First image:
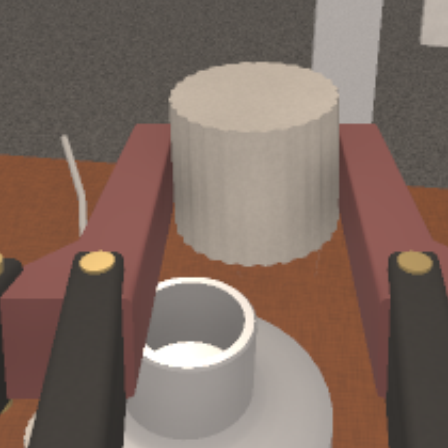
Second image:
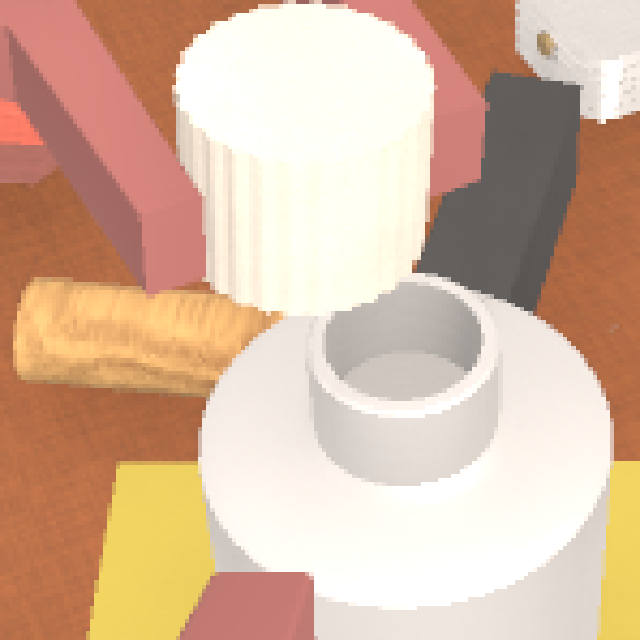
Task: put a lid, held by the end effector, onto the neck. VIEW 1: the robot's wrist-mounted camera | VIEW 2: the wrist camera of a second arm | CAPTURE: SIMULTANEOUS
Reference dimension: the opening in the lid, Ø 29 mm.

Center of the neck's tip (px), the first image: (190, 318)
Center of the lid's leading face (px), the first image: (257, 215)
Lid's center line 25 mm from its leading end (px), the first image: (254, 99)
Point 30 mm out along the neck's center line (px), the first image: (194, 192)
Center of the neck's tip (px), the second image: (403, 339)
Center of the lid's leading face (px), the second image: (304, 230)
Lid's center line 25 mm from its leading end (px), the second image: (305, 87)
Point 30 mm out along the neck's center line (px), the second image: (397, 193)
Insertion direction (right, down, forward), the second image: [-0.03, 0.73, 0.68]
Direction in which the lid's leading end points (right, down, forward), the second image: [-0.09, 0.75, 0.65]
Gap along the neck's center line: 27 mm
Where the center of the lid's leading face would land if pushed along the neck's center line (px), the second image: (316, 361)
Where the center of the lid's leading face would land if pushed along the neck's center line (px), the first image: (250, 329)
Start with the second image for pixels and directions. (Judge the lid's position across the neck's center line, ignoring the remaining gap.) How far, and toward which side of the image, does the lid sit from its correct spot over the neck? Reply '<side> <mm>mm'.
left 13mm
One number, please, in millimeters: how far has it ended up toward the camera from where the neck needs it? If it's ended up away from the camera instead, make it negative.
+3 mm
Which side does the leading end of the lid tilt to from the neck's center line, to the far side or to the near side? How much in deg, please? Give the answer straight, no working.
Near side, 1 degree
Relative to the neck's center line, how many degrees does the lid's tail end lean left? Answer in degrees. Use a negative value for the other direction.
-4
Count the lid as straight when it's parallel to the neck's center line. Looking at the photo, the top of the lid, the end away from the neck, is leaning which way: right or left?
right
